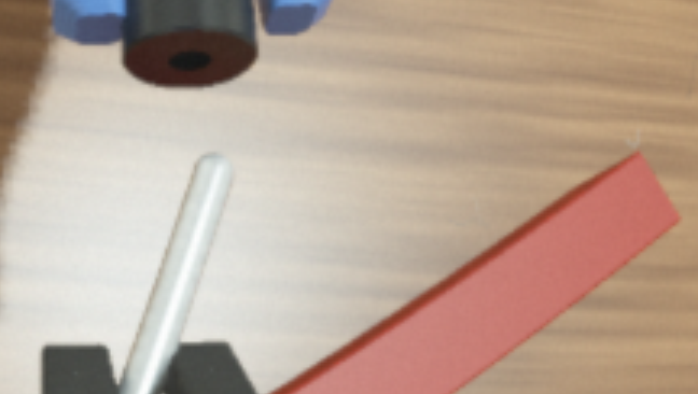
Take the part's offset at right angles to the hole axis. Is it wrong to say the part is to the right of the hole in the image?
No

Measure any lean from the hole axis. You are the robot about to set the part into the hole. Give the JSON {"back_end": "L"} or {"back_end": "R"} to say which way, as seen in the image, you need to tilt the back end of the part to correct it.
{"back_end": "R"}
